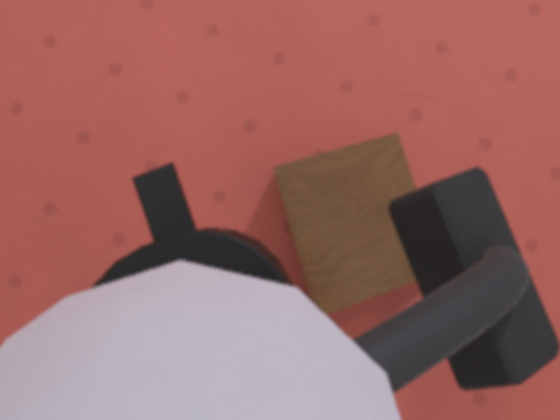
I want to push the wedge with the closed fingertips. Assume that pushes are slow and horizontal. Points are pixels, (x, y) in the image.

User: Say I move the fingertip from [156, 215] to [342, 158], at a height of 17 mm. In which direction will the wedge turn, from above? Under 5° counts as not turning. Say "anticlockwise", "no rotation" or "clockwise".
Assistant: clockwise
